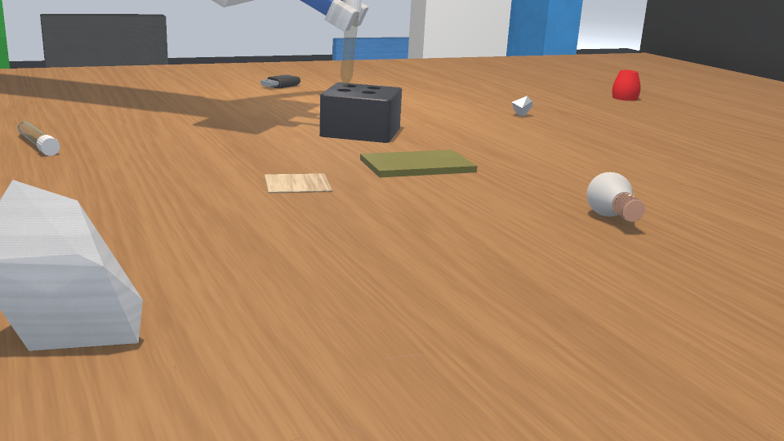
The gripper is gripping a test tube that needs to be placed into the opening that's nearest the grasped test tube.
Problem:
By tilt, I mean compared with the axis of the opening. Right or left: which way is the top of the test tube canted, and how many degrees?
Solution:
Right, 4 degrees
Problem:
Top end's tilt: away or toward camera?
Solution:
away
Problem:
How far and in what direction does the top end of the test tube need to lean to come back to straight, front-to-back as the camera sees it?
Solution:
9° toward the camera
